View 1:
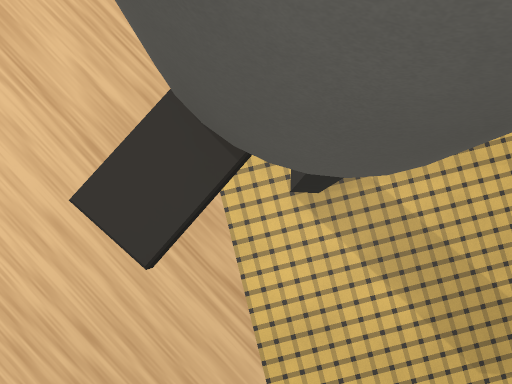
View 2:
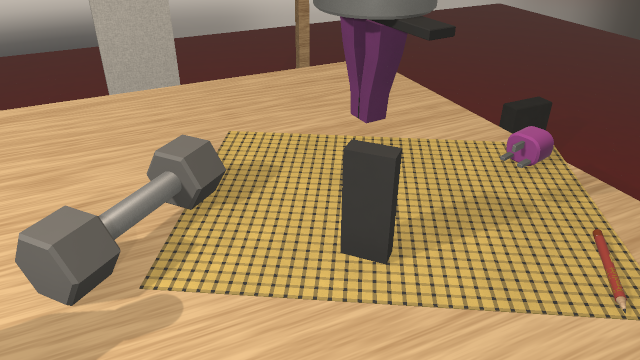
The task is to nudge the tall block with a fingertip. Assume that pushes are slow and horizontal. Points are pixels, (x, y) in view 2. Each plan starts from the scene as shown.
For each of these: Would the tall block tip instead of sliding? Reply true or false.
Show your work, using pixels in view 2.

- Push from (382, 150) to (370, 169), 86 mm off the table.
Center of mass: (369, 203)
The push is 86 mm up, and the edge of the base is 10 mm past the center of mass.
Tipping takes table friction over about 0.1, and most tables have more.
Answer: true

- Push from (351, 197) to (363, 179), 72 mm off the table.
Center of mass: (369, 203)
The push is 72 mm up, and the edge of the base is 11 mm past the center of mass.
Tipping takes table friction over about 0.2, and most tables have more.
Answer: true
